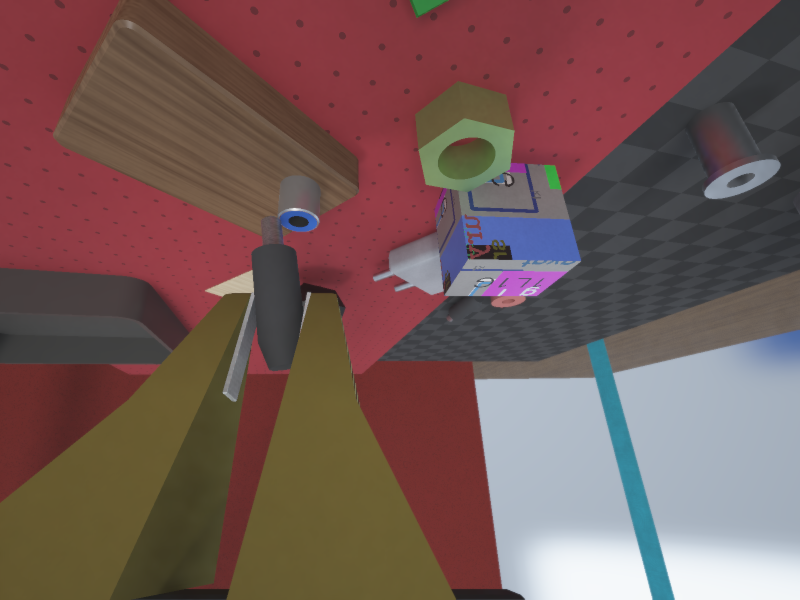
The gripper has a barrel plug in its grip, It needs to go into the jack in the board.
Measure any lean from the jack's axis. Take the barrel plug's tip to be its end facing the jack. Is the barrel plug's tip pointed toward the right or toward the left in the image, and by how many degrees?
Toward the left, 9°
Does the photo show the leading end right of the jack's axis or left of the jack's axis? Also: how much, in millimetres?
Left, 8 mm
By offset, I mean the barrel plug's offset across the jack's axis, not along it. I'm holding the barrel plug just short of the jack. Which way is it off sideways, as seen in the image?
Left.
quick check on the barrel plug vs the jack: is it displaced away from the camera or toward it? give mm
toward the camera, 2 mm
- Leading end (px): [270, 219]
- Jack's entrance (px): [298, 221]
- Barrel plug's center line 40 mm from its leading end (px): [284, 358]
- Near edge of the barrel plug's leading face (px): [270, 215]
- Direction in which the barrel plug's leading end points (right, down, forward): [-0.19, -0.93, 0.30]
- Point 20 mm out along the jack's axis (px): [295, 283]
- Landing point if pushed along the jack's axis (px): [271, 213]
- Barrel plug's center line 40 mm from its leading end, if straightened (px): [258, 359]
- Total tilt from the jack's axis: 9°
